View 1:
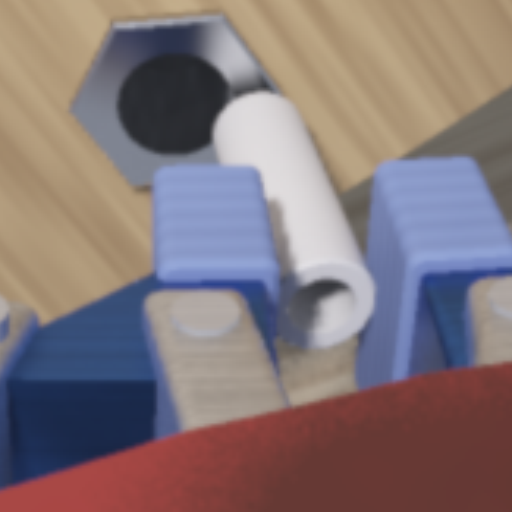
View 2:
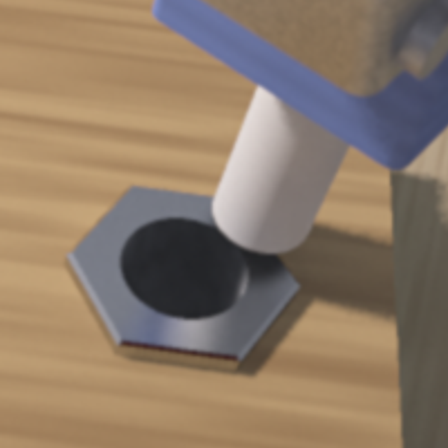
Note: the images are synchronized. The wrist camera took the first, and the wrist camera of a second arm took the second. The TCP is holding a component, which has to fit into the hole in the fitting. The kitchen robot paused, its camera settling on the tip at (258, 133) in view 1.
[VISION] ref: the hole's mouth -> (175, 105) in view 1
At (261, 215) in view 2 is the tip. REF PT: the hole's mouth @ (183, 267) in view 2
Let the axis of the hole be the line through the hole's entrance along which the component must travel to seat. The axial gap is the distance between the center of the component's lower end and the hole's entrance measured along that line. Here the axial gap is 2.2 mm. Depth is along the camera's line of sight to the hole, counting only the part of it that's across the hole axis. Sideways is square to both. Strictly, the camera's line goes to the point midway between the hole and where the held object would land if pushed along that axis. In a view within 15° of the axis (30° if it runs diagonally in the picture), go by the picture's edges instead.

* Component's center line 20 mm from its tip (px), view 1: (297, 237)
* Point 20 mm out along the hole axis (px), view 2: (233, 119)
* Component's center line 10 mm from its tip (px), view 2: (294, 138)
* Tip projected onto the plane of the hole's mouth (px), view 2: (255, 230)
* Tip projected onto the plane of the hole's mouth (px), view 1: (256, 123)
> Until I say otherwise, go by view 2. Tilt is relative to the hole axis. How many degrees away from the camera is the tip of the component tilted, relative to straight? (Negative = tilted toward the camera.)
-4°
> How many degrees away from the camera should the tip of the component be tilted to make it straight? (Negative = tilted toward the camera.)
4°
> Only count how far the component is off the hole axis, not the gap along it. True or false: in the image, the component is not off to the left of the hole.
True
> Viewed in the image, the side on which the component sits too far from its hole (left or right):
Right
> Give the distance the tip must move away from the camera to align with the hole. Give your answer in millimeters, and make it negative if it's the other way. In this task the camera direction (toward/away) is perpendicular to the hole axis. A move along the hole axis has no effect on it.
-7
